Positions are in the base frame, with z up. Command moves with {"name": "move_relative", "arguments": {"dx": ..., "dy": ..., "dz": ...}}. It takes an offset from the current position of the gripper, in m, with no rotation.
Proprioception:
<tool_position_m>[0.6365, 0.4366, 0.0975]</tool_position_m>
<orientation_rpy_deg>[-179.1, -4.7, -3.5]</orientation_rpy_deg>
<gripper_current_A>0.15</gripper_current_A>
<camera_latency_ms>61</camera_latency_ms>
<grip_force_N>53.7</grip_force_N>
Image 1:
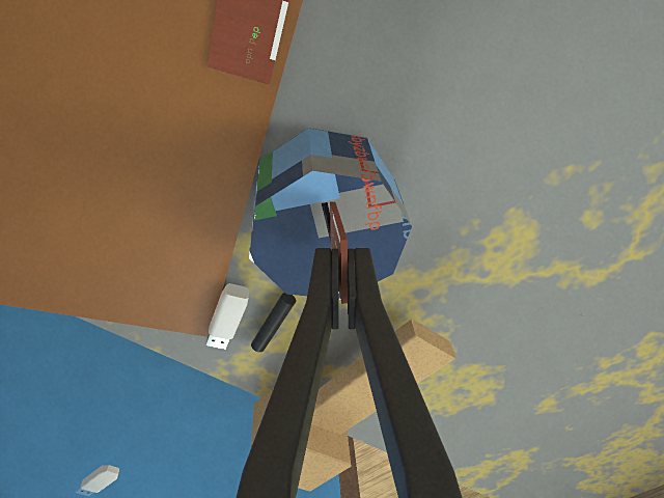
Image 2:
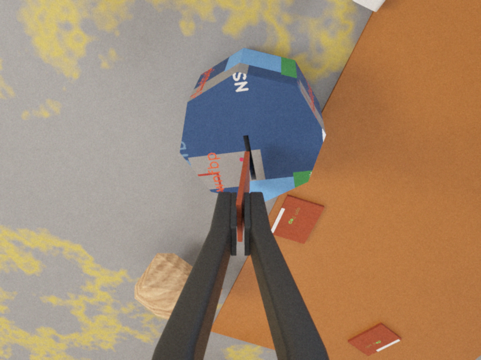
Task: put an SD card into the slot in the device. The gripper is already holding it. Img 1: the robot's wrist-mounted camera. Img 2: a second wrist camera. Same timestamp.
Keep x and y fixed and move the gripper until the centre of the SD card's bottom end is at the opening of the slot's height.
{"name": "move_relative", "arguments": {"dx": 0.0000, "dy": 0.0000, "dz": -0.0063}}
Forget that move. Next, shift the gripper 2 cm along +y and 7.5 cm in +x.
{"name": "move_relative", "arguments": {"dx": 0.0750, "dy": 0.0200, "dz": 0.0000}}
